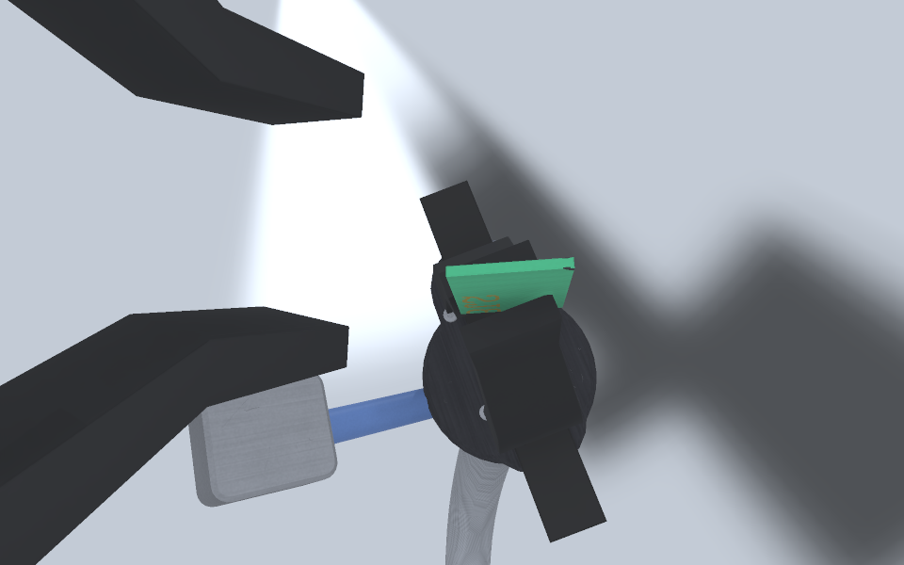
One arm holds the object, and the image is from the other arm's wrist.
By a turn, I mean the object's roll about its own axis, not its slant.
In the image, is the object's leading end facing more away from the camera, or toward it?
Toward
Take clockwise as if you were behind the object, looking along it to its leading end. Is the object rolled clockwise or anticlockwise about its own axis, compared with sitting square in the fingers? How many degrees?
18° anticlockwise
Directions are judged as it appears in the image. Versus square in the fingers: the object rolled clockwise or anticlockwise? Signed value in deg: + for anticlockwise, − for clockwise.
-18
